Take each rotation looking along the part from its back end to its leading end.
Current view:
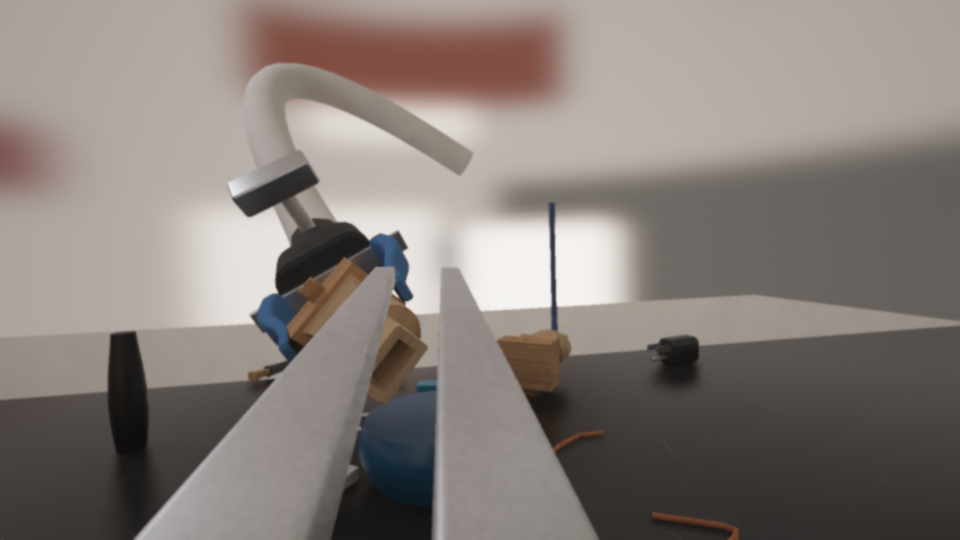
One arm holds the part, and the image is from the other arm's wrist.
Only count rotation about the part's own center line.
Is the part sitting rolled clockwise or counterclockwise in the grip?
clockwise
